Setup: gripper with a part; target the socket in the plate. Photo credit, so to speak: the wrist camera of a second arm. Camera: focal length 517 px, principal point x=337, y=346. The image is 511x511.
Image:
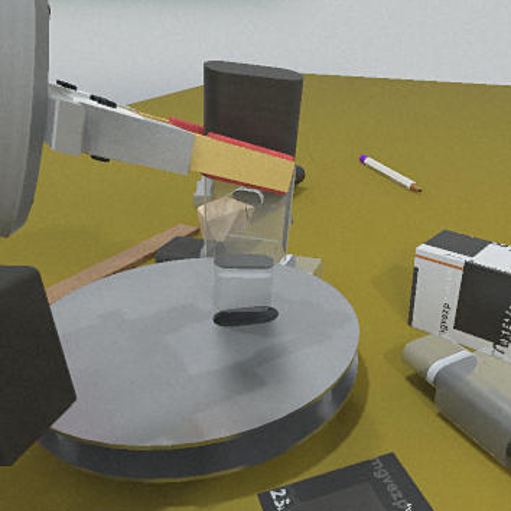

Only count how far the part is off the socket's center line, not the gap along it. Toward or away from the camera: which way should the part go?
Toward the camera
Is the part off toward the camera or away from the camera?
away from the camera
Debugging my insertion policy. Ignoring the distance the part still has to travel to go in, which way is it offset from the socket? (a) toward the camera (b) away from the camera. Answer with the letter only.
b
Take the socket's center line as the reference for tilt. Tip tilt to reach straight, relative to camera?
7° toward the camera.
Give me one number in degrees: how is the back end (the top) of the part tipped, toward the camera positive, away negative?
+7°
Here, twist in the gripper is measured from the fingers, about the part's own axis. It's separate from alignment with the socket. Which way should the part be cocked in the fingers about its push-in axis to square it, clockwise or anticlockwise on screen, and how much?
anticlockwise, 20°
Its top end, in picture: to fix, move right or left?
left
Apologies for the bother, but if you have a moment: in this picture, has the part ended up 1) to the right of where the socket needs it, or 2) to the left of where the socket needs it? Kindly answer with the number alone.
2
